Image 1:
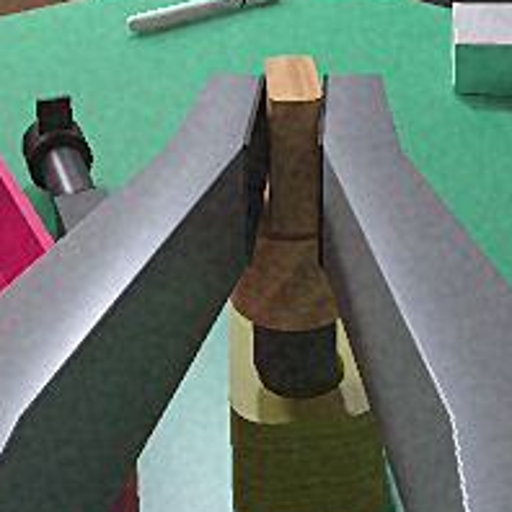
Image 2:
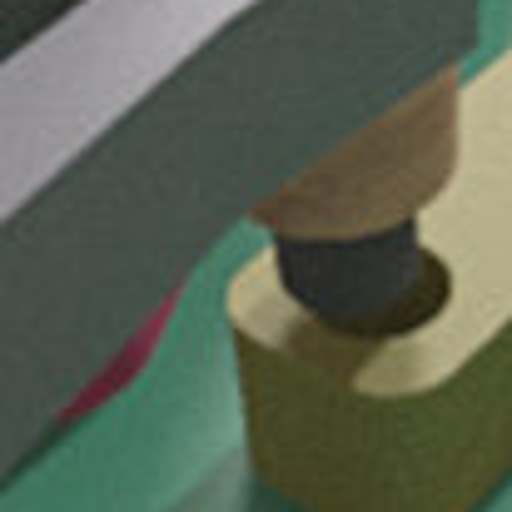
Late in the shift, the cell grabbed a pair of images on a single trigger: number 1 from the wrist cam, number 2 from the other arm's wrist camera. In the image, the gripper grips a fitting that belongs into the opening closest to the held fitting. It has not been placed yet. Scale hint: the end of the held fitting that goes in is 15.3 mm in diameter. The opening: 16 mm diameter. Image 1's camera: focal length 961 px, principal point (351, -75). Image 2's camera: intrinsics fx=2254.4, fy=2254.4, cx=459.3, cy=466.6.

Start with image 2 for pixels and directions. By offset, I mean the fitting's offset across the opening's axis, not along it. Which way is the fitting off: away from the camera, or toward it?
toward
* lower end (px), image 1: (295, 361)
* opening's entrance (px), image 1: (302, 368)
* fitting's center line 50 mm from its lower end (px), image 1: (292, 102)
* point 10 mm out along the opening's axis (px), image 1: (301, 320)
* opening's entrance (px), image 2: (377, 286)
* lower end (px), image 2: (347, 270)
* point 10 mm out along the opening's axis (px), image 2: (373, 214)
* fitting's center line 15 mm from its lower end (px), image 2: (340, 158)
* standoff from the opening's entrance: 3.7 mm
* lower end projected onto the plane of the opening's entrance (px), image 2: (349, 296)
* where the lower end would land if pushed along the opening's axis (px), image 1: (296, 379)
